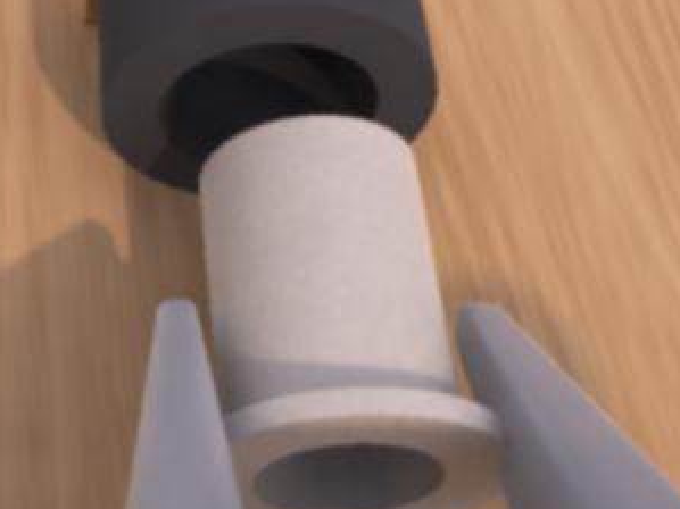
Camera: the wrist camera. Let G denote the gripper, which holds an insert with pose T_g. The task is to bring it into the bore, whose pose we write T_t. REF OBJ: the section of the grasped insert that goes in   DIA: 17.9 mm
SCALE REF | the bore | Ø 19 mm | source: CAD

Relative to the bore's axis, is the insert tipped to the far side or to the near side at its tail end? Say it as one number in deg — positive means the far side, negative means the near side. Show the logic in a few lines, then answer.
If it were straight, the insert would be seen about 58° from end-on
It's seen about 58° from end-on
Its tail end leans 58 - 58 = 0°
Answer: 0

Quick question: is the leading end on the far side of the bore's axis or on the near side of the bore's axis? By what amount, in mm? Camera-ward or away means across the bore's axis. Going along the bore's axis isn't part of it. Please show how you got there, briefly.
Leading end at (306, 176), bore at (267, 110)
Gap along the axis ≈ 6.8 mm
Pushed straight in, it lands at (297, 111)
Its miss has a component of 5.0 px to the far side
Scale that way ≈ 6.55 px/mm
Offset = 5.0 / 6.55 = 0.8 mm
Answer: far side, 0.8 mm

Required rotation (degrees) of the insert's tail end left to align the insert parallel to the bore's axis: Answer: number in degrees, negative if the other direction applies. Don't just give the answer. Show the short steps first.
Leading end at (306, 176)
20 mm back along its center line: (335, 394)
If it were straight, that would be at (335, 394)
The difference has a component of 0.6 px right
At about 13.27 px/mm, that's 0.6 / 13.27 = 0.0 mm
Its tail end leans asin(0.0 / 20) = 0° that way
Answer: 0

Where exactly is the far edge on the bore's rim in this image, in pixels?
(275, 168)

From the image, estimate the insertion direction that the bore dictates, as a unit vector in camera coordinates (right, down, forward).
[0.02, -0.81, 0.59]

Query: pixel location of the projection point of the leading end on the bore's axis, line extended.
(275, 174)
